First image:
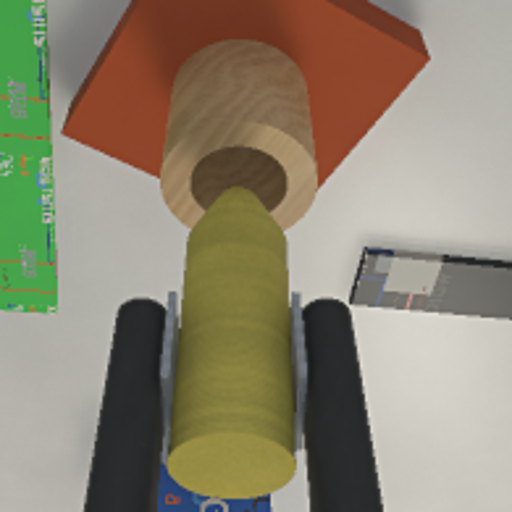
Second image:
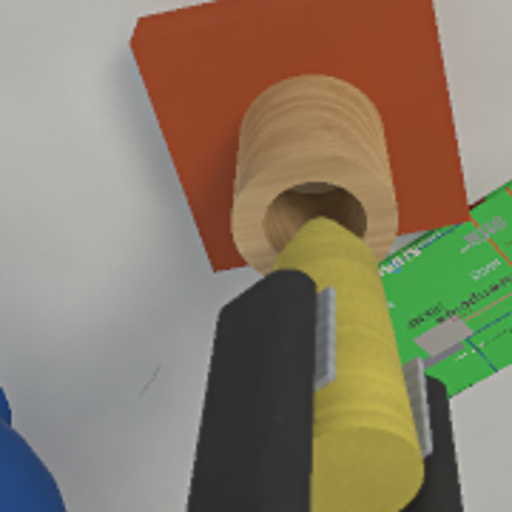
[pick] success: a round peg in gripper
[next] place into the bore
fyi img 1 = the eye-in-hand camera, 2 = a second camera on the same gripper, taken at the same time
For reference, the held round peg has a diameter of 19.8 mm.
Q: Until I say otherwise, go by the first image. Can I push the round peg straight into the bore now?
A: Not yet. Swing the round peg's tail end 4 degrees closer to the camera, pivoting on its tip. Move the round peg 1 mm closer to the camera. Then push it straight in.

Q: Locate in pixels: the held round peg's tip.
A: (238,202)

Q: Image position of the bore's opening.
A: (238,184)

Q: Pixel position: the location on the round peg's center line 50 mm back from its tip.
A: (232,428)

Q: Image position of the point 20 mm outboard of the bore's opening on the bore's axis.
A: (238,253)

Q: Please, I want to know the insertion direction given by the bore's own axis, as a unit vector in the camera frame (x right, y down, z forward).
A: [0.01, -0.55, 0.83]

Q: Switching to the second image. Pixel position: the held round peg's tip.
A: (320,236)

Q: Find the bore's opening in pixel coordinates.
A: (315,224)

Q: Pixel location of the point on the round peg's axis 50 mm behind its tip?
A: (348,442)

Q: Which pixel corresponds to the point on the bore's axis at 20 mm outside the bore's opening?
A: (317,293)

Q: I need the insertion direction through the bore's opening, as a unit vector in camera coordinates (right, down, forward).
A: [-0.05, -0.48, 0.88]

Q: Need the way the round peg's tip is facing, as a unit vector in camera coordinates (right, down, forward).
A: [-0.10, -0.44, 0.89]

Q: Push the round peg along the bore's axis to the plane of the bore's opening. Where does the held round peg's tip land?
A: (319,222)

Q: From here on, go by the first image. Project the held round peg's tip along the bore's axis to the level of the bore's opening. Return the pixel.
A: (238,188)

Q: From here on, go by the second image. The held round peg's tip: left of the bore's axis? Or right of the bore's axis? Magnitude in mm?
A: Right, 1 mm
